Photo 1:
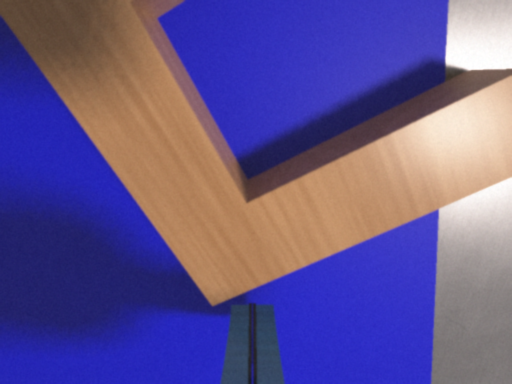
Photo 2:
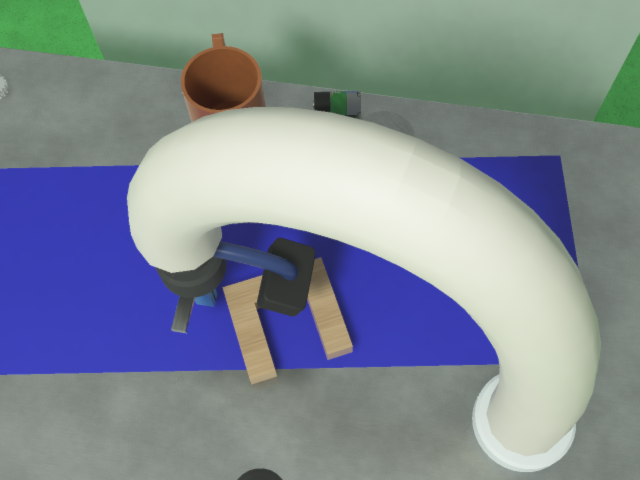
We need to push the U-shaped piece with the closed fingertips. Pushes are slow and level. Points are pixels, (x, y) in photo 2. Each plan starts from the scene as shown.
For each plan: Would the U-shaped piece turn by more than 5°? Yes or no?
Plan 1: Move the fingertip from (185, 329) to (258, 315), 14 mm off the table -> No
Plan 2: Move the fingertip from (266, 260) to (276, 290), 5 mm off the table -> No
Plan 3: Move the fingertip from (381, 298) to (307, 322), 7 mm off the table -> Yes
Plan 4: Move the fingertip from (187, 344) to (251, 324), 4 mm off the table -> No
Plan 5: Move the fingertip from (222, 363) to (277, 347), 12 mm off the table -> Yes
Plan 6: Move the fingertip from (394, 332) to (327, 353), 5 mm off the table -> Yes
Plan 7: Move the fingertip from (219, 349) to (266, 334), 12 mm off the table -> Yes
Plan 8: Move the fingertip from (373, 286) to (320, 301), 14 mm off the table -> No
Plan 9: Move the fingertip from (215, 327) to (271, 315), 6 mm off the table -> No
